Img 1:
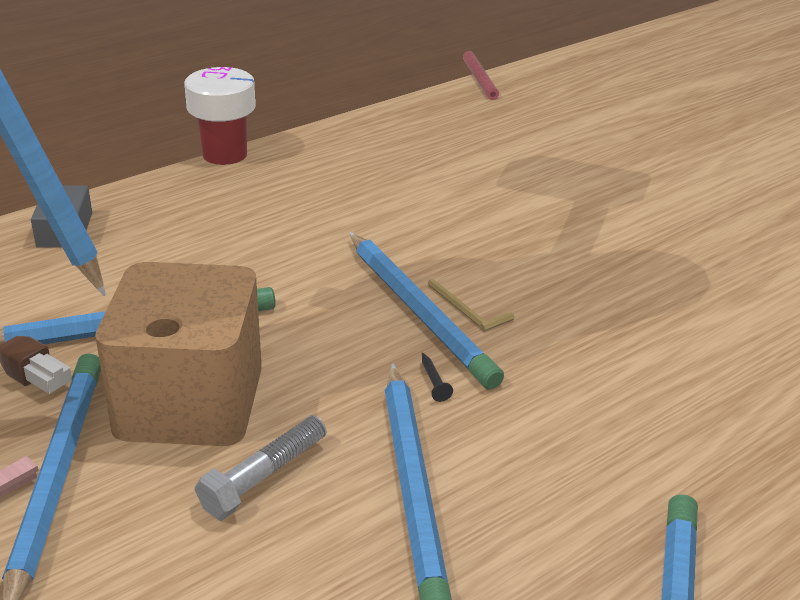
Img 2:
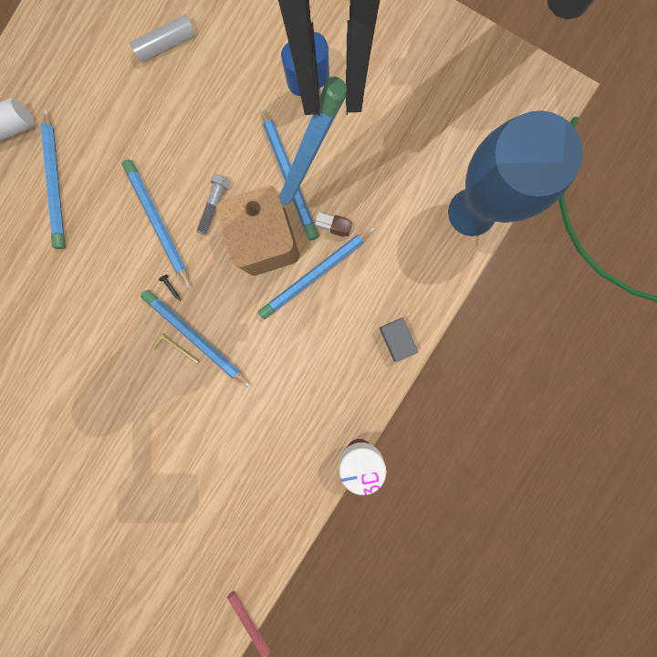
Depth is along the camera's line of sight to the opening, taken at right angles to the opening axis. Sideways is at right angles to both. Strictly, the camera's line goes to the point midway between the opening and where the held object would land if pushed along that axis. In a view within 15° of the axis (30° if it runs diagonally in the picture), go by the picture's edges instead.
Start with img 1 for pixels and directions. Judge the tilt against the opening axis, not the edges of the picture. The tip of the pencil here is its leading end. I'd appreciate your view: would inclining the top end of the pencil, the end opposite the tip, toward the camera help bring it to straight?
Yes

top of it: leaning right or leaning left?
left

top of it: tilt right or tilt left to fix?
right

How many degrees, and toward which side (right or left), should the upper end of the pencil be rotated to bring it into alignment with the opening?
18° to the right

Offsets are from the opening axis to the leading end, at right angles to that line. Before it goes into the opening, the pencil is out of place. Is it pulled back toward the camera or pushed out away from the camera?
Pushed out

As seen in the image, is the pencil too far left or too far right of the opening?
Too far left
